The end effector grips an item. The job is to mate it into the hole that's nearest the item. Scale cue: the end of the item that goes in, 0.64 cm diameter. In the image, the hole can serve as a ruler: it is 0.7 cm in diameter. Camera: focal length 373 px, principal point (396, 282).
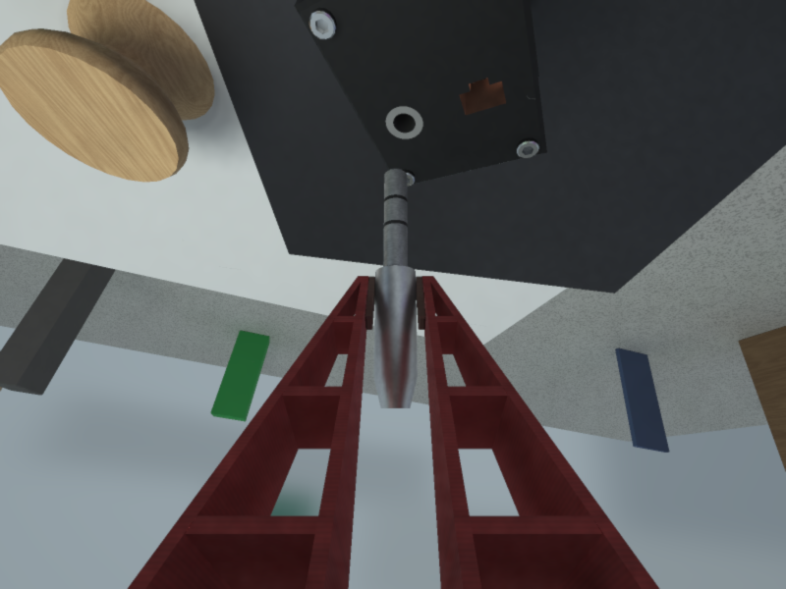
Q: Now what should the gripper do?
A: Swing the item's tail end 8 degrees to the left and 11 degrees nearer to the camera, pivoting on its tip. Then push it straight in.
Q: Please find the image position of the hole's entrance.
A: (404, 123)
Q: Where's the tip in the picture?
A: (395, 172)
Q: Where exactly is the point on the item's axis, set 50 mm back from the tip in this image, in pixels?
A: (395, 350)
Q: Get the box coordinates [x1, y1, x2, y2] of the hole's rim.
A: [393, 113, 415, 132]
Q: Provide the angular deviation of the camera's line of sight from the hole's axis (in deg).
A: 37 degrees
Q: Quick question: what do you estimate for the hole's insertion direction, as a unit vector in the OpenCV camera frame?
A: [0.12, -0.86, 0.50]
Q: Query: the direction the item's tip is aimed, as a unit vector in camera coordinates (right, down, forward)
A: [0.00, -0.95, 0.32]
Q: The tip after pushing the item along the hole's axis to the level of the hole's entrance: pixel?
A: (404, 123)
